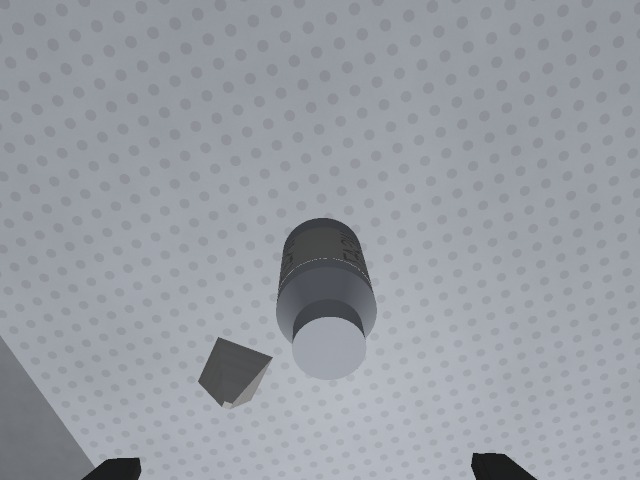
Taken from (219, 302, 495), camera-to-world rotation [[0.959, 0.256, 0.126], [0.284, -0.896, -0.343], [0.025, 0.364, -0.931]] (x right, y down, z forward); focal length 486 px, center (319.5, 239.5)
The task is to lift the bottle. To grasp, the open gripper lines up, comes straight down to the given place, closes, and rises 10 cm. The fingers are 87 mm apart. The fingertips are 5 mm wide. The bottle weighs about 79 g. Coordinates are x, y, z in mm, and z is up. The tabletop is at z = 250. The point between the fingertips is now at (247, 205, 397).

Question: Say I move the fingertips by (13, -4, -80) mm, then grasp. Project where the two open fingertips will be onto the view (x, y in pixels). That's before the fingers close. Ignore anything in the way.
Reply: (231, 325) and (437, 324)

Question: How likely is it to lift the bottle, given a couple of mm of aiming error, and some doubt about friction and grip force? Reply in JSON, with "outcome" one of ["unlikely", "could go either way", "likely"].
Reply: {"outcome": "likely"}
